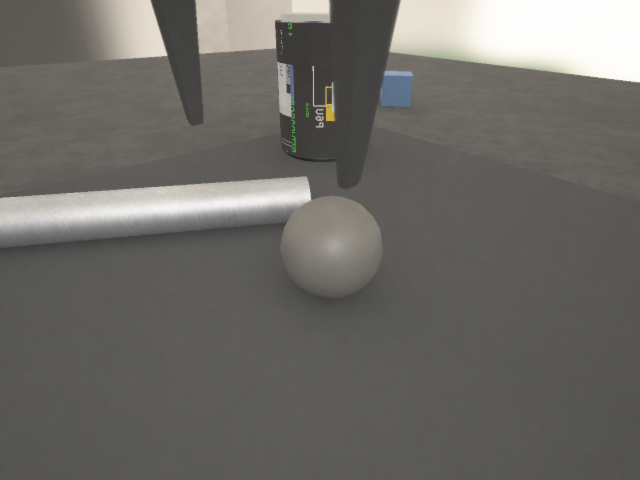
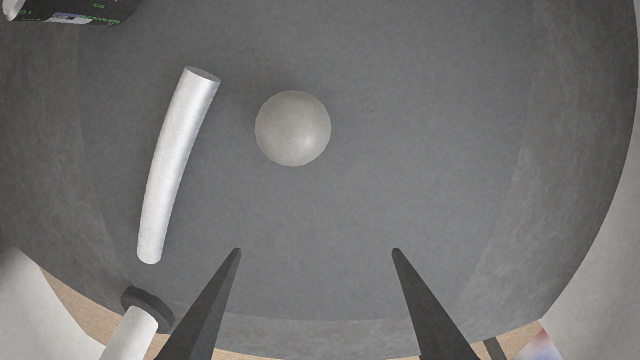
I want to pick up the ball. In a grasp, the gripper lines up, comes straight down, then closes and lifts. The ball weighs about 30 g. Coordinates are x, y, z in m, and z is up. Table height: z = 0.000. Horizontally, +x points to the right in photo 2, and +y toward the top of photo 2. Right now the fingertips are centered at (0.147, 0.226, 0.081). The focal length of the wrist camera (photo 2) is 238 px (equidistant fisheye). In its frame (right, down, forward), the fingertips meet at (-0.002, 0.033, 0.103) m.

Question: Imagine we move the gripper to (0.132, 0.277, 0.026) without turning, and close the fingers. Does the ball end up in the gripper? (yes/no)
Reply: yes
